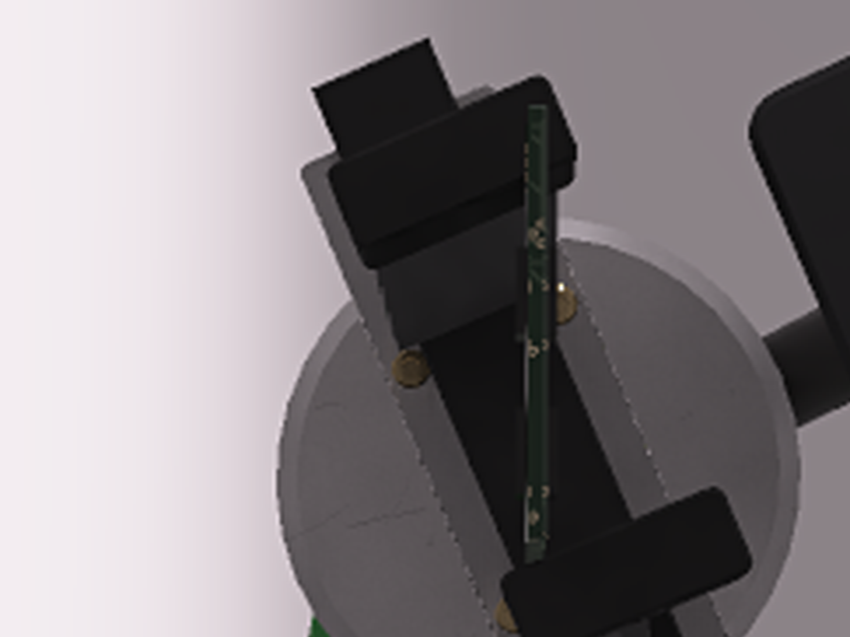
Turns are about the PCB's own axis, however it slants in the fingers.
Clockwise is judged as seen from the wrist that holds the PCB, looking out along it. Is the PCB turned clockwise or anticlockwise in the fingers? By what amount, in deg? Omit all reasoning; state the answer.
23° anticlockwise

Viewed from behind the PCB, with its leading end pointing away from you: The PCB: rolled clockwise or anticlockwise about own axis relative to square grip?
anticlockwise

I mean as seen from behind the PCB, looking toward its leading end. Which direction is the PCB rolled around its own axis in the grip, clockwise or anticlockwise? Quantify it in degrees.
23° anticlockwise
